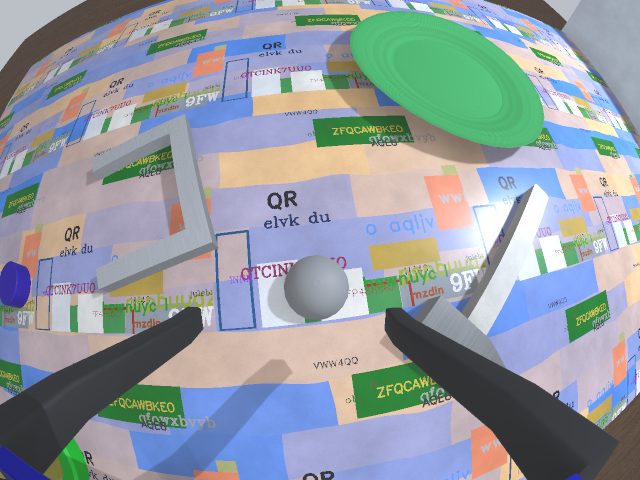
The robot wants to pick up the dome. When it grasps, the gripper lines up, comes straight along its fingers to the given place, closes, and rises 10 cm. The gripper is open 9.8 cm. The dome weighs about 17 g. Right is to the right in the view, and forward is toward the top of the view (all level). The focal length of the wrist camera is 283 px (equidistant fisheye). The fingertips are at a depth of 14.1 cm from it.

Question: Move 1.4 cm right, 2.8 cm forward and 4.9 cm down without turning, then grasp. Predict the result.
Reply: It's held firmly, and lifts cleanly.

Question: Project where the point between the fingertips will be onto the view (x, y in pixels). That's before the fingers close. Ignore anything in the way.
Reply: (316, 284)
